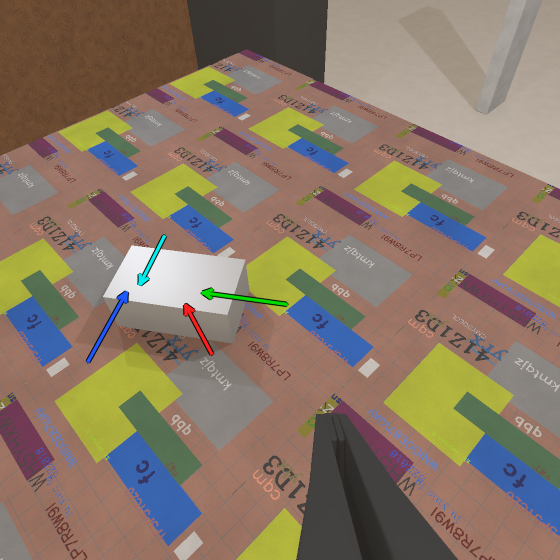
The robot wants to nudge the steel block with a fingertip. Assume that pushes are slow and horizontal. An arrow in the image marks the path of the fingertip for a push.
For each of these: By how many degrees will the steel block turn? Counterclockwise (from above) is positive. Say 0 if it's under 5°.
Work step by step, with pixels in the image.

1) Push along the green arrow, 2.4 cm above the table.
Center of mass: (181, 293)
Path: (286, 304) to (203, 292)
The line of the push goes through the center of mass.
That leaves almost no lever to turn it.
Answer: 0
